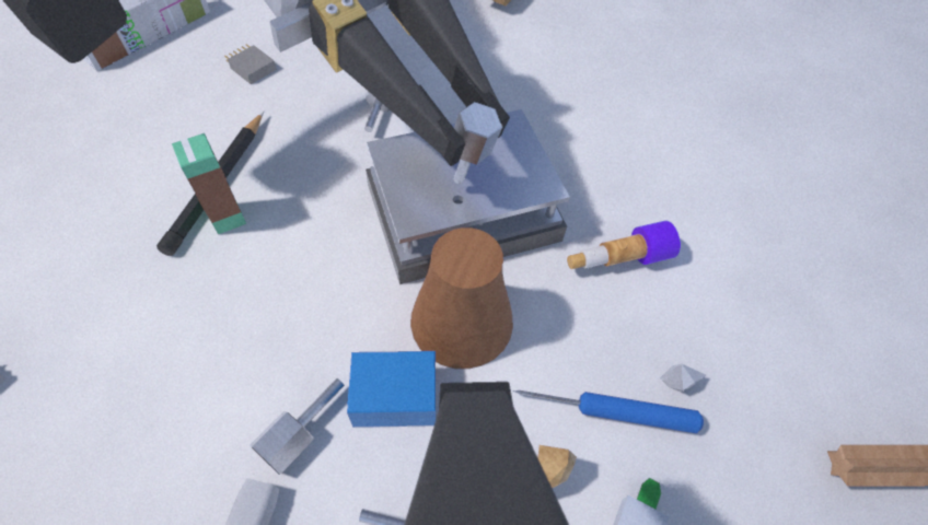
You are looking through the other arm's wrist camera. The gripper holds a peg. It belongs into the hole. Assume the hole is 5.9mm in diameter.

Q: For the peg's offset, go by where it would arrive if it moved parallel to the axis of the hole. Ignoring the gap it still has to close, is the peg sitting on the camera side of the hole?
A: No
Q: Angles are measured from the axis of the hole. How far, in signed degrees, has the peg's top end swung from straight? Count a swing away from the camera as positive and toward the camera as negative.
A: -5.0°
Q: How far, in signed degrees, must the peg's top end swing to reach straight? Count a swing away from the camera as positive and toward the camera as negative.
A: +5.0°
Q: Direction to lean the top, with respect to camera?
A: Away from the camera.
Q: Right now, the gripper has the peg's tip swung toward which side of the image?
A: Left
